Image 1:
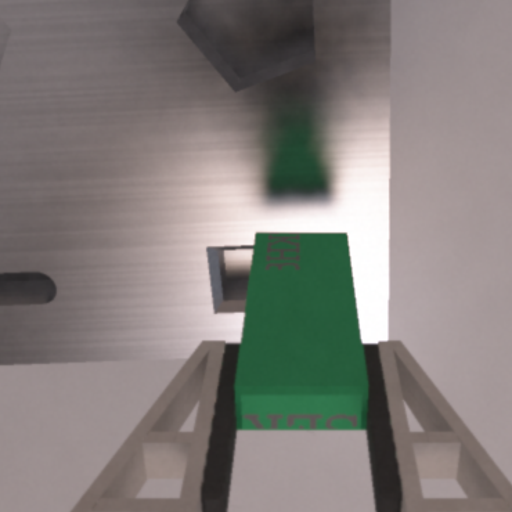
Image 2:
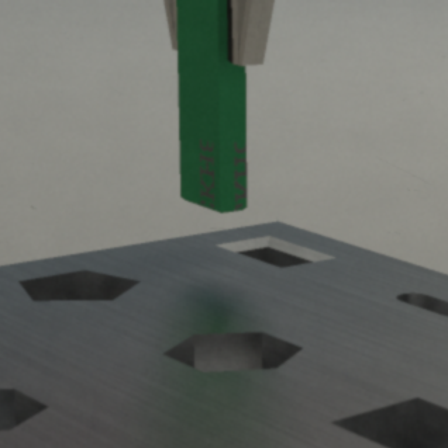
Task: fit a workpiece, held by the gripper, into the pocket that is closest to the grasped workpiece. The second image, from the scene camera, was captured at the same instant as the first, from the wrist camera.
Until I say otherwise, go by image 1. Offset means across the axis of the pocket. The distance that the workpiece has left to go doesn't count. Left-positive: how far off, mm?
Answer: -5.3 mm
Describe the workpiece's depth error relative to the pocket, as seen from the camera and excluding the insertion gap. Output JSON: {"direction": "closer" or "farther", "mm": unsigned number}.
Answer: {"direction": "closer", "mm": 12.1}
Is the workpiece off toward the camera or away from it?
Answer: toward
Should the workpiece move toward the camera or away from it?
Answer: away
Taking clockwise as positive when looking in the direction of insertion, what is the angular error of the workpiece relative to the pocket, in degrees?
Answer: 3°
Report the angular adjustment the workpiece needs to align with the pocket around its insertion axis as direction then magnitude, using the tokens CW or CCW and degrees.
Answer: CCW 3
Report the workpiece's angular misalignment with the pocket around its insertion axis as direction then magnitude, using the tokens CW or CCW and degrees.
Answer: CW 3
